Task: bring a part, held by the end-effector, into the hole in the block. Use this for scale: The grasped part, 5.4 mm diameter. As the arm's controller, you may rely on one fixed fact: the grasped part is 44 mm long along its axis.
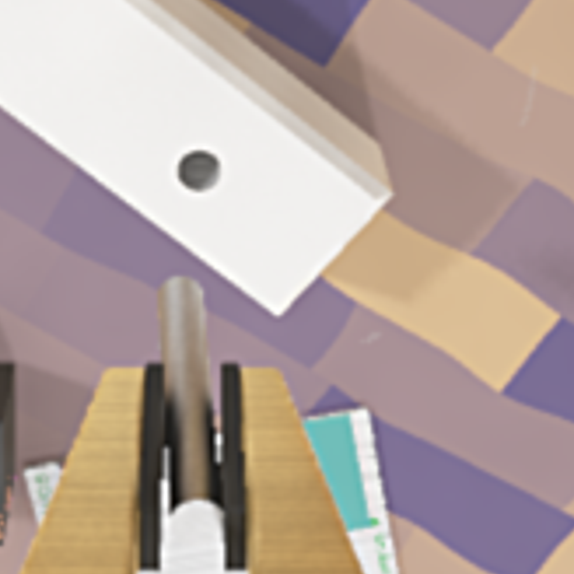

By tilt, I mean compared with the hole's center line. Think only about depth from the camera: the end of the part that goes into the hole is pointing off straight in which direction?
Toward the camera
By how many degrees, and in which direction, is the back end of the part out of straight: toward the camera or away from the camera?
5°, away from the camera
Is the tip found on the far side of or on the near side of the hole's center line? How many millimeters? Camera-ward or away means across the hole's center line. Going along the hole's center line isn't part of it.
6 mm to the far side
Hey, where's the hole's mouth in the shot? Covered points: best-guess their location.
(199, 171)
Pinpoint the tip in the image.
(180, 296)
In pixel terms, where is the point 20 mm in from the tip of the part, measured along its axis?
(187, 388)
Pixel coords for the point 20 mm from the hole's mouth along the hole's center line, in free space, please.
(199, 230)
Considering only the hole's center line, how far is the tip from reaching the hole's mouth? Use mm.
27 mm
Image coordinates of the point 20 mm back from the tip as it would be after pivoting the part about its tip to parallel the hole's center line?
(178, 375)
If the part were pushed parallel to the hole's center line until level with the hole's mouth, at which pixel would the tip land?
(181, 209)
